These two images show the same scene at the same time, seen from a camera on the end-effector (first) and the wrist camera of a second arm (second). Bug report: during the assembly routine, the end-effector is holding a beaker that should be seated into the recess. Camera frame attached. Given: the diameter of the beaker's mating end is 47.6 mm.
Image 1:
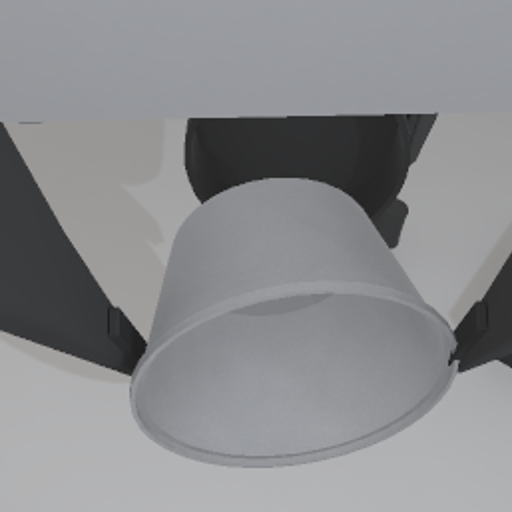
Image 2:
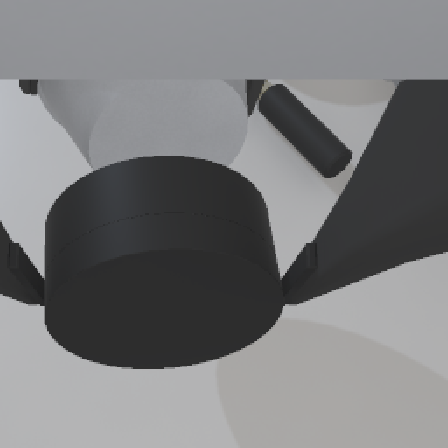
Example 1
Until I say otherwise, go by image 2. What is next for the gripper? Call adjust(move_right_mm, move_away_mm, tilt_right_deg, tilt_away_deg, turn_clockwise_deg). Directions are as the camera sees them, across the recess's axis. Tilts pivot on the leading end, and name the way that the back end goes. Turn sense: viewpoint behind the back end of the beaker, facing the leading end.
adjust(-6.0, -1.9, 9, -3, 0)

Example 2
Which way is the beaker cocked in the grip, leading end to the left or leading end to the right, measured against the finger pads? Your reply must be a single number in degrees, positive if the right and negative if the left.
+8

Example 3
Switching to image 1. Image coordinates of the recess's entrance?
(297,163)

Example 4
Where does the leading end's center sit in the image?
(272,253)

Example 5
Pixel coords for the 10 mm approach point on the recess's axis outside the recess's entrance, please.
(297,188)

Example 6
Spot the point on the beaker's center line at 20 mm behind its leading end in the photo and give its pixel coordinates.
(284,322)

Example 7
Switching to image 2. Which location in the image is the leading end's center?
(169,141)

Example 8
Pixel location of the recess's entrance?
(157,232)

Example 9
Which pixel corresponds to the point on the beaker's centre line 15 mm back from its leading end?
(157,108)

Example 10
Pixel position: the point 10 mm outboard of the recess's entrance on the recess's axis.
(154,203)

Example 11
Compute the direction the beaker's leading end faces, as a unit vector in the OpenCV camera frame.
[0.23, 0.81, -0.54]

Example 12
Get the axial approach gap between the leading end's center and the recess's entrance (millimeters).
33.3

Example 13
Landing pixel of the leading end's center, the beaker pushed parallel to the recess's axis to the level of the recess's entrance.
(180,234)

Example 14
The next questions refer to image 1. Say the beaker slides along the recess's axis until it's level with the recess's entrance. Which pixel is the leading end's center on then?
(273,163)

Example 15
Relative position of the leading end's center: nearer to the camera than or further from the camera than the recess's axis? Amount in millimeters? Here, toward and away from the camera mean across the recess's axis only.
0.2 mm further
